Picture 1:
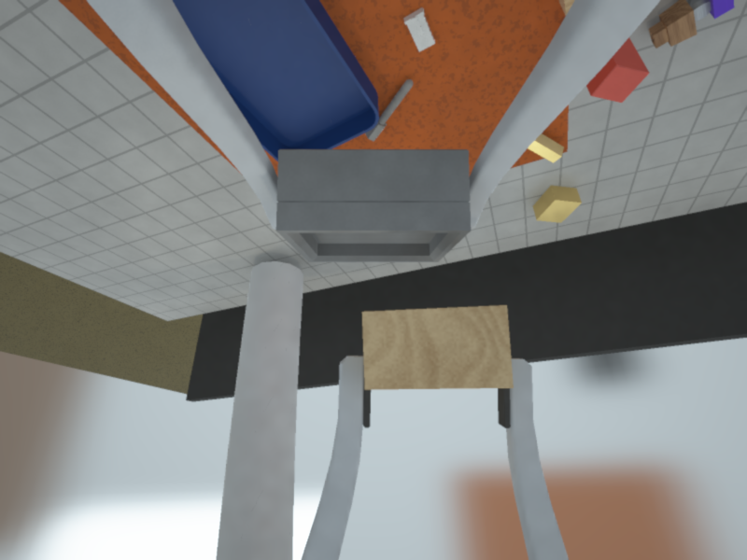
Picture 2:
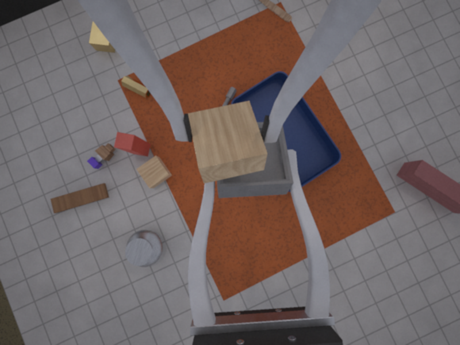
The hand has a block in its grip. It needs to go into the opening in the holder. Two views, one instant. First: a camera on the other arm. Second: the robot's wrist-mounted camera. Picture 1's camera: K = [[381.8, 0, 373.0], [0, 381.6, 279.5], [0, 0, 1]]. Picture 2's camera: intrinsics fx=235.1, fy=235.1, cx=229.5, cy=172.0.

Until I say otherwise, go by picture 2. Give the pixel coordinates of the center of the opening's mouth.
(251, 151)
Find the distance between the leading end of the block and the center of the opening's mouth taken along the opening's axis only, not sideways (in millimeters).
21.4
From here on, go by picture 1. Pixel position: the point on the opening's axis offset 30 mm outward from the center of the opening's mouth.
(373, 336)
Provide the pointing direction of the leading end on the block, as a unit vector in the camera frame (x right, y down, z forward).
[-0.04, -0.99, 0.11]
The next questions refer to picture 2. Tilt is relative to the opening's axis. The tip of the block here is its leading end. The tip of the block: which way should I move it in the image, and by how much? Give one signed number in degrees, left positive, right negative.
2°
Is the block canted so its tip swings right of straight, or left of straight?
Right
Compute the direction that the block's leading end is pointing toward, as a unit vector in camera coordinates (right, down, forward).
[0.04, 0.42, 0.90]
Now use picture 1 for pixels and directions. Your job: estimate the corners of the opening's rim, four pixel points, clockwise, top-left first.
(294, 234), (452, 234), (429, 260), (317, 260)
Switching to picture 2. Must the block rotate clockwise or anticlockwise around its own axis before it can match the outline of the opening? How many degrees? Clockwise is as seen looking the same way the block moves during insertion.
10° clockwise
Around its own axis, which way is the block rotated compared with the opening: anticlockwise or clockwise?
anticlockwise
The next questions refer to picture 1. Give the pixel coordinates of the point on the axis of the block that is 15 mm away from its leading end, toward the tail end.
(436, 358)
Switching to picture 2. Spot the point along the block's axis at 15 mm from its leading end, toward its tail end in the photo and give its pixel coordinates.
(226, 138)
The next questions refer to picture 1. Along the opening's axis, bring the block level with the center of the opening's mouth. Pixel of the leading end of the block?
(432, 243)
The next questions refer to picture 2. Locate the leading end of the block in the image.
(227, 150)
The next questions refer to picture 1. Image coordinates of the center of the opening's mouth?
(373, 249)
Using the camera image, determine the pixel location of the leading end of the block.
(433, 310)
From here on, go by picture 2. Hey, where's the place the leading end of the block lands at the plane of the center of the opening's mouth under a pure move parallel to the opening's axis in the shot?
(227, 165)
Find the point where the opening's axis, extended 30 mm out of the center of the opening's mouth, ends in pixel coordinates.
(255, 128)
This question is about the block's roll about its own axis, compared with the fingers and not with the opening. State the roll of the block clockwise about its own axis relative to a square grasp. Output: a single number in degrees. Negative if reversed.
-13
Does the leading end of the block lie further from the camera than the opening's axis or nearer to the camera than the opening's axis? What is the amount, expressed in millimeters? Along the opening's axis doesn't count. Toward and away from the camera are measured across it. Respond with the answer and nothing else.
13.2 mm nearer
